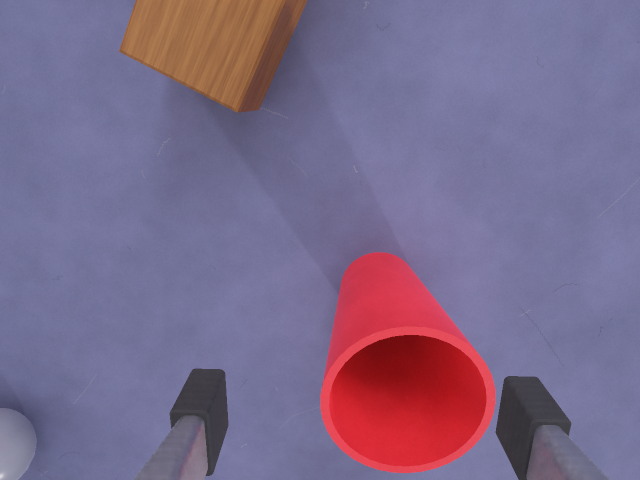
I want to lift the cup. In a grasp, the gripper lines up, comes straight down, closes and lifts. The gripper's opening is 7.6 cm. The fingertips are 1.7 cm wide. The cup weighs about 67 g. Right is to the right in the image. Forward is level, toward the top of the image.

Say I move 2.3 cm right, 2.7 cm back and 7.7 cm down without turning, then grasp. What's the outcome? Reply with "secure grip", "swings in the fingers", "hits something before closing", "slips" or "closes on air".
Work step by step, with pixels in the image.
Open fingertips: [318, 341] and [482, 344]
Their height above the table: 7.7 cm
Way in: clear.
The fingers overlap it by 3.5 cm from their tips.
Width at the pads: 6.4 cm
Once gripped, the pads press on it head-on.
Weight: about 67 g
Center of mass: [389, 330], 0.7 cm horizontally from the middle of where it's gripped
The pads can hold that.
Answer: secure grip

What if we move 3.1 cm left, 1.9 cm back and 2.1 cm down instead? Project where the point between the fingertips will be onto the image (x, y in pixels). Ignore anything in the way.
[265, 407]

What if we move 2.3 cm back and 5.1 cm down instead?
[352, 368]

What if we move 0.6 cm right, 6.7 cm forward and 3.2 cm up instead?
[423, 186]

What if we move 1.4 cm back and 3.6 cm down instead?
[354, 370]
